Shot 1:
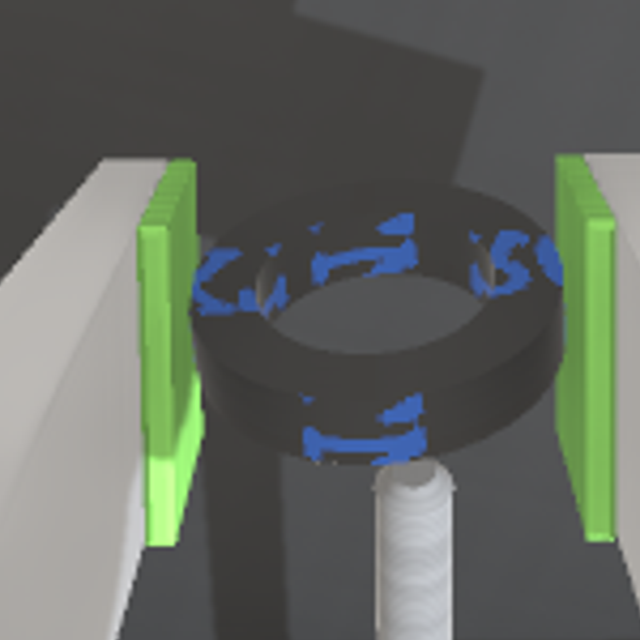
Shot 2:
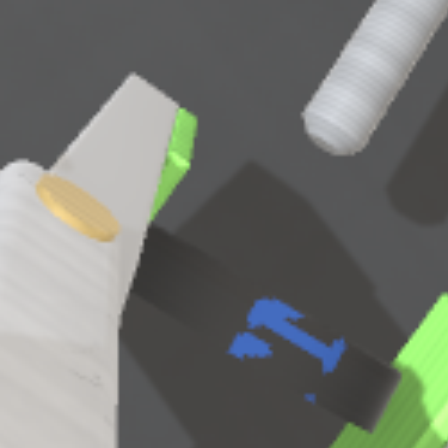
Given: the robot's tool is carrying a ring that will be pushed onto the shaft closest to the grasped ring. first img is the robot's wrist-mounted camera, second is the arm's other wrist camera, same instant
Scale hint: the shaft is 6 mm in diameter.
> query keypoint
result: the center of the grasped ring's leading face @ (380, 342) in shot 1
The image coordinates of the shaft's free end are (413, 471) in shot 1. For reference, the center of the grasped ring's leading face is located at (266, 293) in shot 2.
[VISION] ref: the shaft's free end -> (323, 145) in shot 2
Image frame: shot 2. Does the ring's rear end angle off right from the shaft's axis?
yes

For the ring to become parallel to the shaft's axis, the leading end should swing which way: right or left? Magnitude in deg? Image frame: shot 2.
3 deg right

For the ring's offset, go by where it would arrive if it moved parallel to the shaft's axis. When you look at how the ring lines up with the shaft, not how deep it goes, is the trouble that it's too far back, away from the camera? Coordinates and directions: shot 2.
No

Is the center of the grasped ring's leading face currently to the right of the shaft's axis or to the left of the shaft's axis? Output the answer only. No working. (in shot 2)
right

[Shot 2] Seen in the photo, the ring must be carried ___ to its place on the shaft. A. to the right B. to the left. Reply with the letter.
B

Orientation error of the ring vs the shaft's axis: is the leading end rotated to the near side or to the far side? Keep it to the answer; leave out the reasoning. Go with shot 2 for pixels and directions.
near side

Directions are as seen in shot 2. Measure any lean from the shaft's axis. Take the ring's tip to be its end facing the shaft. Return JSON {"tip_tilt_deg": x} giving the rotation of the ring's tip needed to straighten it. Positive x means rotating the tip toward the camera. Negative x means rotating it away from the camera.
{"tip_tilt_deg": -4}
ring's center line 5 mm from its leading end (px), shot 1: (375, 283)
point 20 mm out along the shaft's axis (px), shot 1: (413, 257)
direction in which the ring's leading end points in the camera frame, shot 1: [0.08, 0.92, 0.38]
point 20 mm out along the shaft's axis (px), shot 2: (199, 342)
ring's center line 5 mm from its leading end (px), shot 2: (236, 346)
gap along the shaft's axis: 13.6 mm
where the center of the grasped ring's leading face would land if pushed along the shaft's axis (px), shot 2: (349, 159)
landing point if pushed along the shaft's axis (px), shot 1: (382, 484)

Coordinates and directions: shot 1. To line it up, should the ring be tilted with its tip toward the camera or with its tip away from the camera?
Tilt it 3° with its tip away from the camera.

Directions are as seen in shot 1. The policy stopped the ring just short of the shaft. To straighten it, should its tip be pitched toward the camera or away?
Its tip should be pitched away from the camera.
